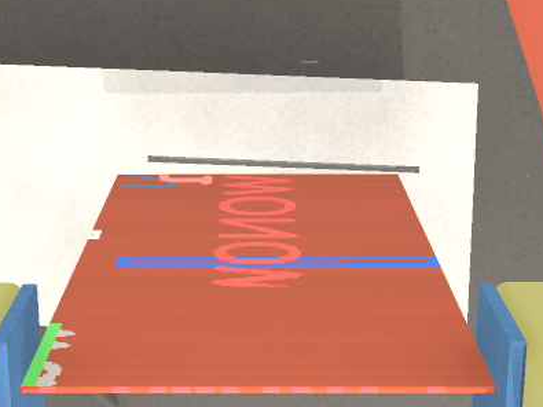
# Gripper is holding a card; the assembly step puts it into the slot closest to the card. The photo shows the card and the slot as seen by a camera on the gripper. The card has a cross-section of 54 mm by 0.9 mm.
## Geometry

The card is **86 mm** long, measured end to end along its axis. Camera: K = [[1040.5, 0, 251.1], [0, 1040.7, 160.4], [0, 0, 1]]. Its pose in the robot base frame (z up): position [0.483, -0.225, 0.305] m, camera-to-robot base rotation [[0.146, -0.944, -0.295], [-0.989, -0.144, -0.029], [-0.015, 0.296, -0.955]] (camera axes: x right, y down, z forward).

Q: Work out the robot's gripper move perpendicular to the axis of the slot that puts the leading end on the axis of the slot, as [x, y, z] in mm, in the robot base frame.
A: [2.7, -4.8, -0.6]
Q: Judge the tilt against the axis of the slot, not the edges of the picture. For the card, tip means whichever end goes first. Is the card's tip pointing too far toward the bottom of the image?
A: No
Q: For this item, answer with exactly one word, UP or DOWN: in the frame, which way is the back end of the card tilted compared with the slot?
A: DOWN
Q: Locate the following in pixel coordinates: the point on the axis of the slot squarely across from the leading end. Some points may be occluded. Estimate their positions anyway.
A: (284, 165)
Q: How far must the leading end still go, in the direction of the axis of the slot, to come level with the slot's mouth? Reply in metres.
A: Hard to tell when looking along the axis: about 0.0000 to 0.0220 m. A side view would help.
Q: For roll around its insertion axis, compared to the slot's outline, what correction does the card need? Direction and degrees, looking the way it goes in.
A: Clockwise 2°
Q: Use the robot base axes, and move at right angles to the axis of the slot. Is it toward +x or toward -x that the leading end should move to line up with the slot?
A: +x
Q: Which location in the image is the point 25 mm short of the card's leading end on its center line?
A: (257, 217)
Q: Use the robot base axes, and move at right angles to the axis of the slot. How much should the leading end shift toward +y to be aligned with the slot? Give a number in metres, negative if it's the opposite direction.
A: -0.0048
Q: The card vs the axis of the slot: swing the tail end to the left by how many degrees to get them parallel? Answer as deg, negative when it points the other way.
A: 0
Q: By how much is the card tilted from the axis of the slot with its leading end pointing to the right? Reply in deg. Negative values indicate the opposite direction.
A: 0
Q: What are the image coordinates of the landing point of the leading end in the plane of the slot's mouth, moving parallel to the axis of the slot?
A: (257, 174)
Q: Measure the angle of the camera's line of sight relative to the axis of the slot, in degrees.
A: 2
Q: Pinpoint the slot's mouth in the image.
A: (283, 164)
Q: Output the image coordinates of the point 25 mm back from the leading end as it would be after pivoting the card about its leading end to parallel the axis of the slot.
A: (257, 181)
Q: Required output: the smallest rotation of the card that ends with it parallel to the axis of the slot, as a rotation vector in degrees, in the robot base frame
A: [-2, 14, 0]
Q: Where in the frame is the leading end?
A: (257, 176)
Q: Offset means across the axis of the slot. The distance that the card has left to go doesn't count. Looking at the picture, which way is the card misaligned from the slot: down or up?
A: Down
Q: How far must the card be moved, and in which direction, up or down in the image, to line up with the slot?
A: 2.1 mm up
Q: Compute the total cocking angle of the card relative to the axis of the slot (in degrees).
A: 14
